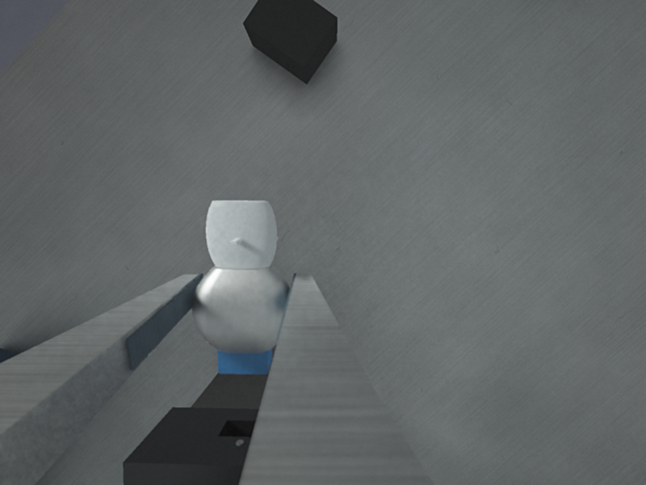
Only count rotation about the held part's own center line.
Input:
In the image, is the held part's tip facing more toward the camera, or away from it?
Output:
Away
